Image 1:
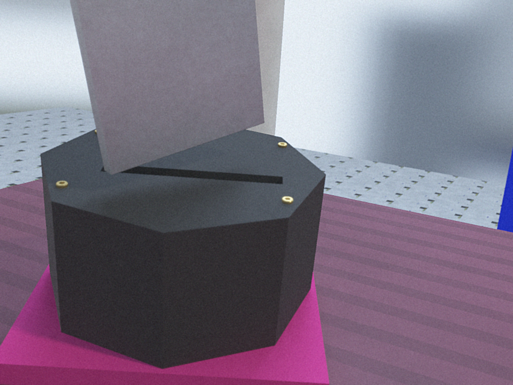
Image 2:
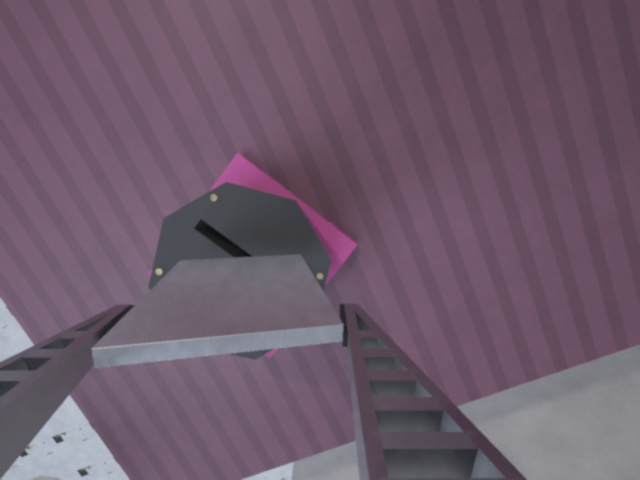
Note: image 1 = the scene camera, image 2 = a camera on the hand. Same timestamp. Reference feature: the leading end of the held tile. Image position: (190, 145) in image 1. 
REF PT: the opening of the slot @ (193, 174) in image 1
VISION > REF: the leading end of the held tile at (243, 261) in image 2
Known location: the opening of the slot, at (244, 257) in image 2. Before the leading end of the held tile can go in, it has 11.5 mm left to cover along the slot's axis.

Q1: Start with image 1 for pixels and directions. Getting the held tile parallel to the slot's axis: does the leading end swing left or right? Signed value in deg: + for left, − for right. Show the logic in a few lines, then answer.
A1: Leading end at (190, 145)
50 mm back along its center line: (171, 4)
If it were straight, that would be at (194, 4)
The difference has a component of 23.4 px left
At about 3.05 px/mm, that's 23.4 / 3.05 = 7.7 mm
Its rear end leans asin(7.7 / 50) = 9° that way, so its leading end points right
So: 9
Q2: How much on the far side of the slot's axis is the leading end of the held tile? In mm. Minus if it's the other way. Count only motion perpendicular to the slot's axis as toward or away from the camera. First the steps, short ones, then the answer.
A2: Image 1: leading end at (190, 145), slot at (193, 174)
Image 2: leading end at (243, 261), slot at (244, 257)
Let g be the gap along the axis, d the offset away from image 1's camera, and s the offset to the right in image 1
s ≈ -1.4 mm
In image 1 it looks 10.4 mm out along the axis: 0.92 g + 0.4 d = 10.4
In image 2 it looks 2.1 mm out along the axis: 0.23 g + 0.93 d + 0.28 s = 2.1
Solving: g = 11.4 mm, d = -0.1 mm
So: -0.1
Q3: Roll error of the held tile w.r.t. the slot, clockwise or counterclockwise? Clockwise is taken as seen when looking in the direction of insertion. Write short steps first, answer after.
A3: Across its leading end, its midline runs from (108, 173) to (260, 121)
Matched to the slot, that would run from (101, 151) to (279, 139)
So it's rolled about 38° counterclockwise
So: counterclockwise
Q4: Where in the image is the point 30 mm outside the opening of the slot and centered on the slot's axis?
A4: (195, 96)
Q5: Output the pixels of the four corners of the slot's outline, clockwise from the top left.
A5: (104, 163), (282, 176), (283, 184), (100, 171)
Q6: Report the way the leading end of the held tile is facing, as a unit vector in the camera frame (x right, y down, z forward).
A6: [0.08, 0.89, 0.44]
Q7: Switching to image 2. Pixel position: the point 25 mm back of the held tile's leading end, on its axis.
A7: (240, 274)
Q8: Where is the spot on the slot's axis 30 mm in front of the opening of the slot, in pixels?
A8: (233, 266)
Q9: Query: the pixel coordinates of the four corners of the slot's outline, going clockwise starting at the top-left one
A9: (200, 218), (292, 285), (285, 294), (193, 228)
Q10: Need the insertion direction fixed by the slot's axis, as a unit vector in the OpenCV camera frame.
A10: [-0.06, -0.10, 0.99]
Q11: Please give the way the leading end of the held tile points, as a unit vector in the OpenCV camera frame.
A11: [-0.20, -0.18, 0.96]
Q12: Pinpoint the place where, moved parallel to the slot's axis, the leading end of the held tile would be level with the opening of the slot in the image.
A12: (246, 258)
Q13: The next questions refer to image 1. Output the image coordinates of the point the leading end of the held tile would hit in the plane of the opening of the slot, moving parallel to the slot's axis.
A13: (189, 174)
